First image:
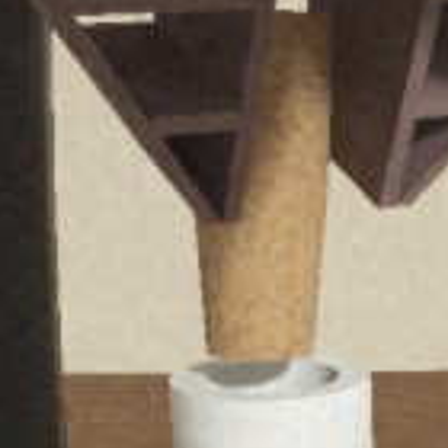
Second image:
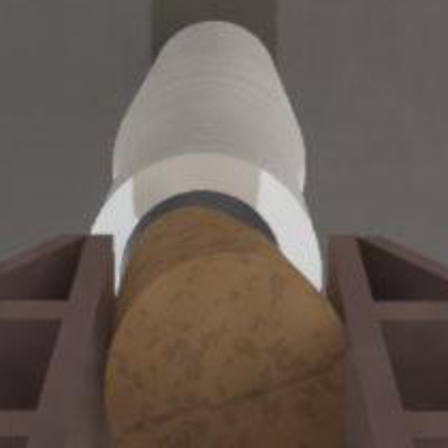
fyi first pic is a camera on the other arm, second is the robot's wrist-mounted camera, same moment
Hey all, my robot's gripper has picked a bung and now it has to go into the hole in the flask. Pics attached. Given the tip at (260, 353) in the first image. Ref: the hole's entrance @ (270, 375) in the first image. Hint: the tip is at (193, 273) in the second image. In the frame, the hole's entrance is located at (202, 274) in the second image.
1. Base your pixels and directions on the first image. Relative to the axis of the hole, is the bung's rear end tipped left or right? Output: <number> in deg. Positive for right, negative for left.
+3
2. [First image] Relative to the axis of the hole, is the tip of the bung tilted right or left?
Left
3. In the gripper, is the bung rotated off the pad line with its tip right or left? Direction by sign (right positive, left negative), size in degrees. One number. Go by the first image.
-5
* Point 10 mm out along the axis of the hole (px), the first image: (265, 270)
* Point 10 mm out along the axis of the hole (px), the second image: (199, 313)
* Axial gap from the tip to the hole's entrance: 2.1 mm
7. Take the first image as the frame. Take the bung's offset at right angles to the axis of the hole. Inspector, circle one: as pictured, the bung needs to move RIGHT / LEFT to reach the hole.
Right
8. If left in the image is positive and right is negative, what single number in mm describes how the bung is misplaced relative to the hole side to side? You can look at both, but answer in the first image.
+0.8 mm
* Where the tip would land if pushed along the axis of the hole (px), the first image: (261, 375)
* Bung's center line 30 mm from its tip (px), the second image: (229, 379)
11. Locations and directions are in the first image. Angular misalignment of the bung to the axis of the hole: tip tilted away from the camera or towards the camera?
Towards
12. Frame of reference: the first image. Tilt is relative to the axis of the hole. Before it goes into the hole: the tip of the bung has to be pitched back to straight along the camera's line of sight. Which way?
Away from the lens
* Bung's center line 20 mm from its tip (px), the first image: (260, 136)
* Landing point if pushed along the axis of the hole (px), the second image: (194, 265)
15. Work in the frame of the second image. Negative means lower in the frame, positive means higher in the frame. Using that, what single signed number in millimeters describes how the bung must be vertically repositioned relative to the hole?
-0.7 mm
